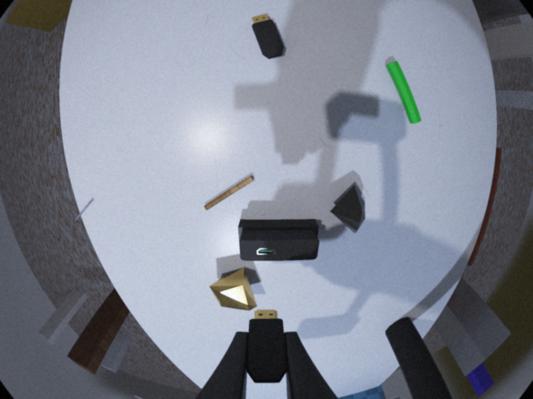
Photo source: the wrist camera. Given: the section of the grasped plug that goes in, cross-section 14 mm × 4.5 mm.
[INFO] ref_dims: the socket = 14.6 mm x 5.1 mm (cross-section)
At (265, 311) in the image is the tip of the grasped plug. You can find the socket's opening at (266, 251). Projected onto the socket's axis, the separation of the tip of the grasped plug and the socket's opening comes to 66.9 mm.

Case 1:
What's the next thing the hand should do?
It's lined up and straight, so slide it straight in.
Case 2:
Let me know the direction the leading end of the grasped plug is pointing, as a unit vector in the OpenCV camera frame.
[-0.01, -0.34, 0.94]
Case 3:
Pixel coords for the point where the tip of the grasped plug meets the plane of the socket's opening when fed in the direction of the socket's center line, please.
(265, 251)
